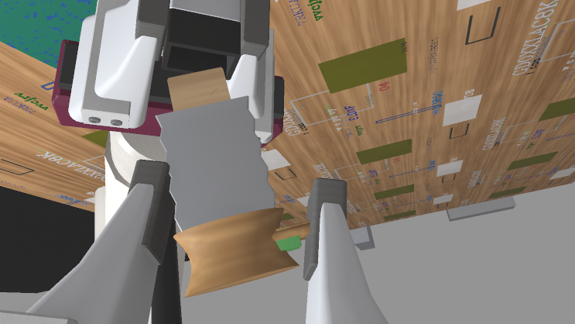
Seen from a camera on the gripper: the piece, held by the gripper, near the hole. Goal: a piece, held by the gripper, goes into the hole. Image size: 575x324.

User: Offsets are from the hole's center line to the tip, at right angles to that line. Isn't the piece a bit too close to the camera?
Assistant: No
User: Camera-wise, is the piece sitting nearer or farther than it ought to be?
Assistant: farther
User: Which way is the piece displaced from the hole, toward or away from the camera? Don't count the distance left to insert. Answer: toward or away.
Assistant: away
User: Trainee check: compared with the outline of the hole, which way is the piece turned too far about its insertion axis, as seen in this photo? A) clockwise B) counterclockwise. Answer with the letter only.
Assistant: B
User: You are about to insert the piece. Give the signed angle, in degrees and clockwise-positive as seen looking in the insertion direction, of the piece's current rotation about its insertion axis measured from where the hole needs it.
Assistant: -17°
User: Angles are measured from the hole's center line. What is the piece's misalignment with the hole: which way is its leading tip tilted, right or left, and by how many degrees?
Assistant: Left, 13 degrees
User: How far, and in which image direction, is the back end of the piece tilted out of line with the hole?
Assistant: 13° to the right
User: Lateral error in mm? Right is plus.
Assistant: -1.0 mm
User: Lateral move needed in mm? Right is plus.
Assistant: 1.0 mm
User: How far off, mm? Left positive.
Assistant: 1.0 mm
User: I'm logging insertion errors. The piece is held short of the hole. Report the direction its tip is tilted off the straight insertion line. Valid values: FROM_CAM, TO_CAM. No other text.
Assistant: TO_CAM
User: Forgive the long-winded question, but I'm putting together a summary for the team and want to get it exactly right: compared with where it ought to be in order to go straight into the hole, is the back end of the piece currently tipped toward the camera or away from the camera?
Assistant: Away
